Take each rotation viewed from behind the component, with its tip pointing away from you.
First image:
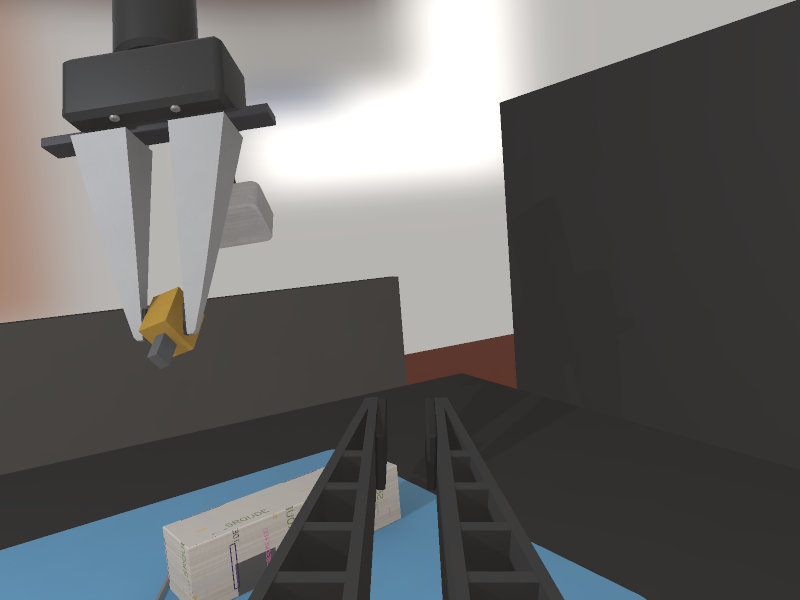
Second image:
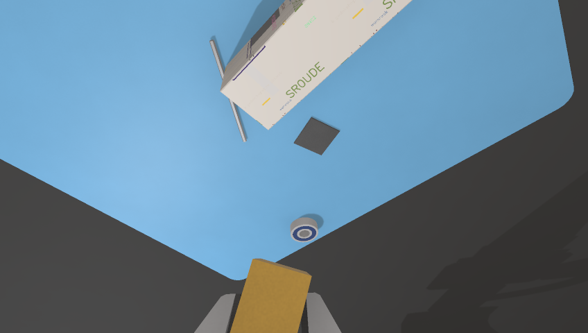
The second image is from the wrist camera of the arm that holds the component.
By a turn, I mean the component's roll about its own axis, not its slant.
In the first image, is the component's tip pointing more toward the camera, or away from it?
Toward

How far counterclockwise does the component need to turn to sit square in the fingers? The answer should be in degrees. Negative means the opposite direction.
17
